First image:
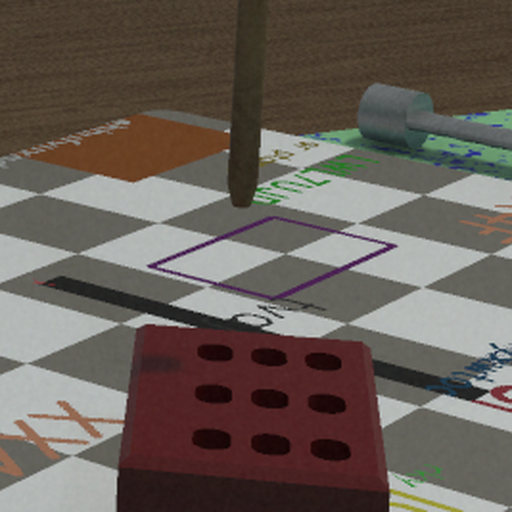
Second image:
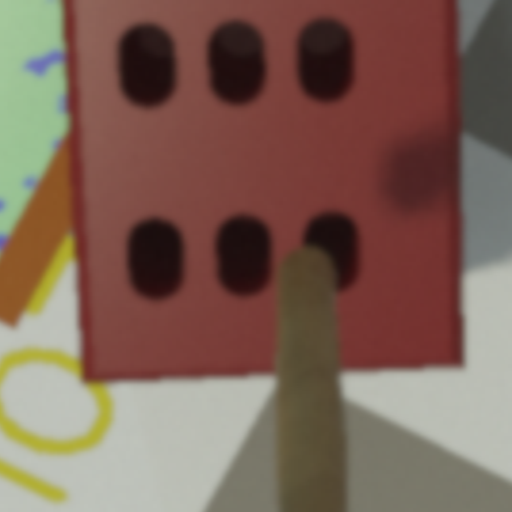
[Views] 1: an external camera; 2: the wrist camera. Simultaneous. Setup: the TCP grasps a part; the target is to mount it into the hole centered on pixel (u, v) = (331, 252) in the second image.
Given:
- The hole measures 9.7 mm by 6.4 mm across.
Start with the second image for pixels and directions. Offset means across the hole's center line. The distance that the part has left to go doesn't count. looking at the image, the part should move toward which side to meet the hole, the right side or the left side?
the right side
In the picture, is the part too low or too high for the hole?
It's too high in the picture.
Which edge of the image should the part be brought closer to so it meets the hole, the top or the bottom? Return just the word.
bottom
